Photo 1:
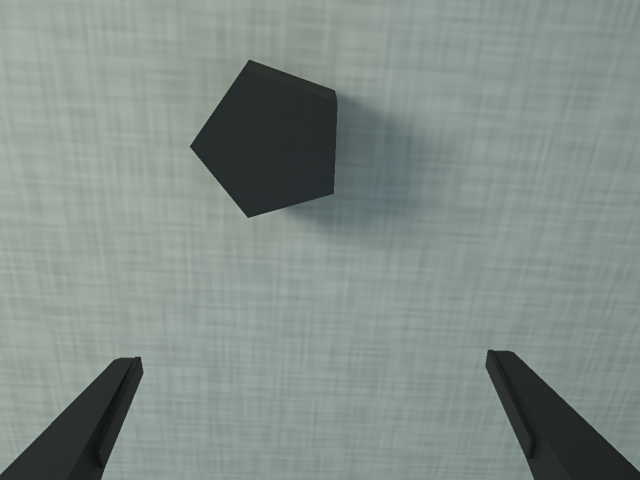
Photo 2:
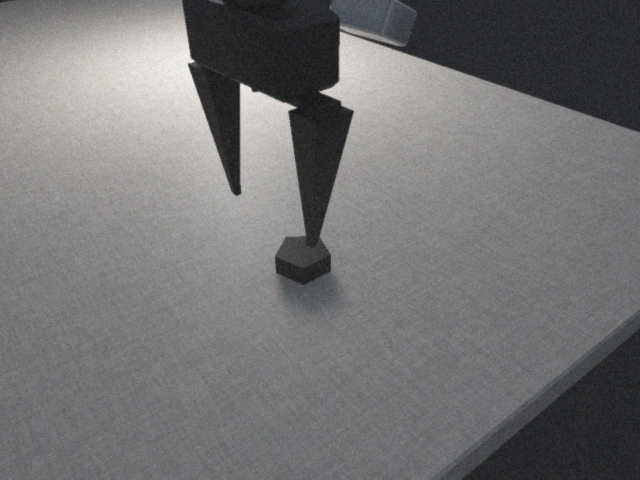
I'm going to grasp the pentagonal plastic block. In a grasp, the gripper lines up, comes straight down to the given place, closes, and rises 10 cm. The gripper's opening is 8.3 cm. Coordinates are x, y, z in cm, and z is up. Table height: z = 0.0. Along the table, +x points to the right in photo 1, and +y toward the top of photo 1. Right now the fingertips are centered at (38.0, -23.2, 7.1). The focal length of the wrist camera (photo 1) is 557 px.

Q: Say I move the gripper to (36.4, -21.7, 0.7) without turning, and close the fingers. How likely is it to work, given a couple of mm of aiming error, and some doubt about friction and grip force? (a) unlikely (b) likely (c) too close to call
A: a

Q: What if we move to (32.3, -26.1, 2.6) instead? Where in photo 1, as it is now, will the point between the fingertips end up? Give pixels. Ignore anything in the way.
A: (143, 345)

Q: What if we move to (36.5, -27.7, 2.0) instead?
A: (271, 371)

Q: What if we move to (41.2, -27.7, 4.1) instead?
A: (410, 410)

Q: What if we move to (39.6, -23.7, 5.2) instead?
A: (370, 330)

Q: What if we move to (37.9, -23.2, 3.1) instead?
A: (310, 277)

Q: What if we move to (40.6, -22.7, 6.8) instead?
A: (418, 334)

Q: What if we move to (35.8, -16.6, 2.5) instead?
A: (227, 49)
